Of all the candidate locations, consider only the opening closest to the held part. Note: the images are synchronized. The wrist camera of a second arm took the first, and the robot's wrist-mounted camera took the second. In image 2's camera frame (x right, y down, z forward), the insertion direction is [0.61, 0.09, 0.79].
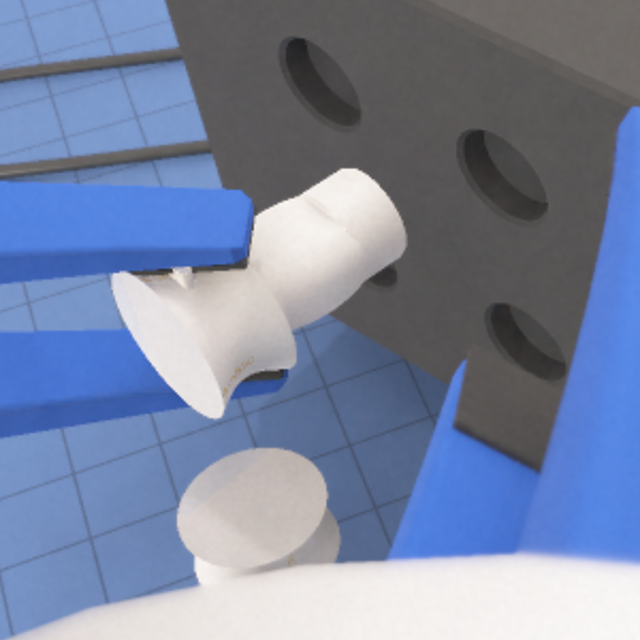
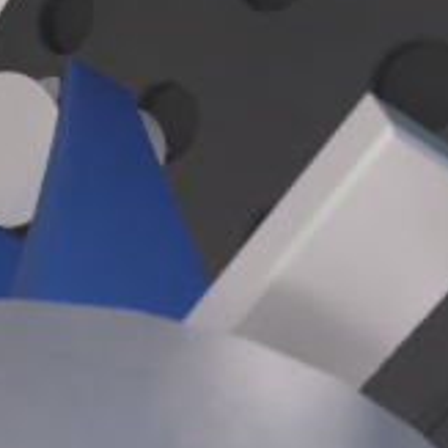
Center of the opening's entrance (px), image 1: (501, 178)
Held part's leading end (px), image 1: (373, 211)
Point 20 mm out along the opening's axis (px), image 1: (416, 251)
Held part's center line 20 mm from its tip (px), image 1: (270, 278)
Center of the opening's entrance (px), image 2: (162, 120)
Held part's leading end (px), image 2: (132, 148)
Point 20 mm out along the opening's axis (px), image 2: (104, 109)
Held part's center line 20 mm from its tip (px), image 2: (72, 148)
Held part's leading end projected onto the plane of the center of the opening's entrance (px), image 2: (185, 156)
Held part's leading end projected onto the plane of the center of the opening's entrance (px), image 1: (452, 146)
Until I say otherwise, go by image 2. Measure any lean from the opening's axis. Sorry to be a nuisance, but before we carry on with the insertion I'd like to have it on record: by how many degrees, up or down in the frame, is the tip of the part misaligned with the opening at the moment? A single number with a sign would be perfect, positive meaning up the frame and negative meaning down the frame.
+4°
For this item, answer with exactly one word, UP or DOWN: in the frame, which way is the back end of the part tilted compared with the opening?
DOWN
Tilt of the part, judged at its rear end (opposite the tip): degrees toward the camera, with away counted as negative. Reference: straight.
5°
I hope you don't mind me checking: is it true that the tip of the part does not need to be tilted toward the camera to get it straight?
No
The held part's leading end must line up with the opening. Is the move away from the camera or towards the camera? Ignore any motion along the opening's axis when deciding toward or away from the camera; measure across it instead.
Away
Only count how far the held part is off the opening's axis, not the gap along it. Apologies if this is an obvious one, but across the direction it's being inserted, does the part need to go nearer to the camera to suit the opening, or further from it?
further
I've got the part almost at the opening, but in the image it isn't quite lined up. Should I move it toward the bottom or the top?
top
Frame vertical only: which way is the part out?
Toward the bottom
